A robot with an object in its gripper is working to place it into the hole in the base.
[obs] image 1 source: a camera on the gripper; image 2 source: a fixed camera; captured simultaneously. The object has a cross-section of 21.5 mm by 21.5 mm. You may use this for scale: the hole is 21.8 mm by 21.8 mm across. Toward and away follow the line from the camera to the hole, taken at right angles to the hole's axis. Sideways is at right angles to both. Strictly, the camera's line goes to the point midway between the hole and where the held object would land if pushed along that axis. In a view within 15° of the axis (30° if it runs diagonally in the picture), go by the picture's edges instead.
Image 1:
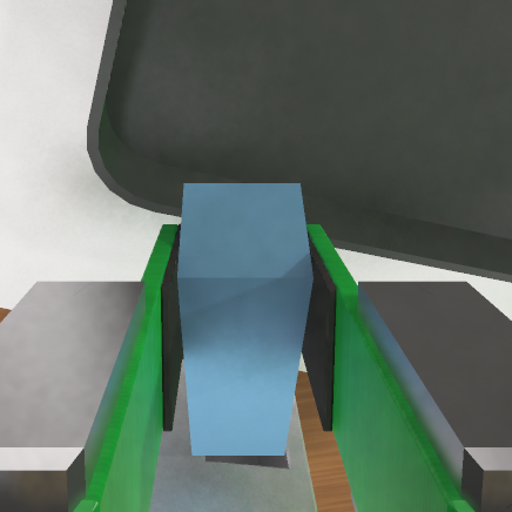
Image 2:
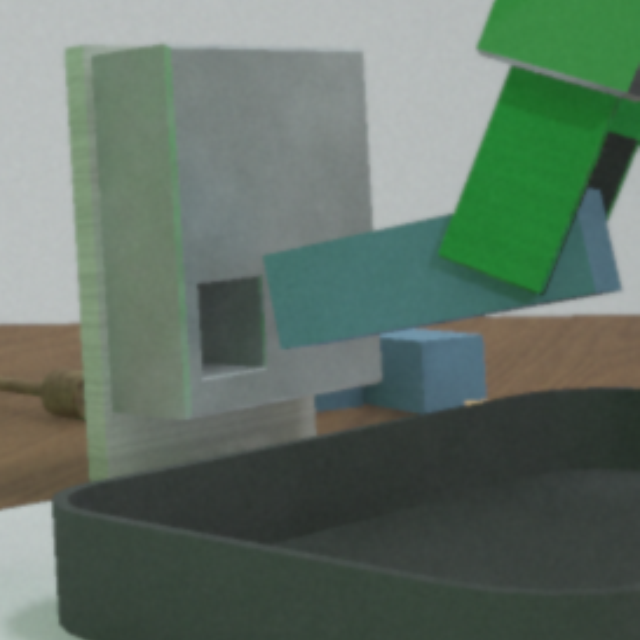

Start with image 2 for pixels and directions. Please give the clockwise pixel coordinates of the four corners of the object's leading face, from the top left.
(262, 255), (301, 255), (319, 345), (280, 349)
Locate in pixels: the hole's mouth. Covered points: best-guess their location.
(233, 326)
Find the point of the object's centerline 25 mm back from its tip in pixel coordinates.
(397, 280)
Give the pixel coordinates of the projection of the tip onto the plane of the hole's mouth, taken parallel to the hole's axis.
(247, 300)
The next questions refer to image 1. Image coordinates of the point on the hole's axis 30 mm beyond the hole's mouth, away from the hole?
(277, 347)
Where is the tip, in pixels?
(237, 410)
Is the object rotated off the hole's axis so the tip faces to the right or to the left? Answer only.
Right
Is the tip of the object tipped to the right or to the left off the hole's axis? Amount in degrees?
9.2 degrees right
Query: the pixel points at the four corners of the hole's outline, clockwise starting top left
(202, 384), (277, 393), (289, 467), (205, 459)
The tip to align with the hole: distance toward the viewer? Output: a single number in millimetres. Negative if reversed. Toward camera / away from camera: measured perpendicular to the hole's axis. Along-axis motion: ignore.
-7
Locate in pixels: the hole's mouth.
(244, 424)
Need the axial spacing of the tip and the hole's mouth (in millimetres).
13
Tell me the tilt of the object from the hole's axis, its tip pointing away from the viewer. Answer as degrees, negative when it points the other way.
15.7
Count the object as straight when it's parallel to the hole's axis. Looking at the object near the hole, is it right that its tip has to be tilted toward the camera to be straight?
Yes
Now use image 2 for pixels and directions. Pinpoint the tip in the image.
(291, 301)
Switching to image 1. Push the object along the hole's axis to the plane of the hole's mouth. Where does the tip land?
(224, 441)
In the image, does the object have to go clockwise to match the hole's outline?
No.
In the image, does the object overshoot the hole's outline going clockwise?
Yes.
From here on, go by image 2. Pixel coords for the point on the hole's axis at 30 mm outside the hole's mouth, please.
(340, 329)
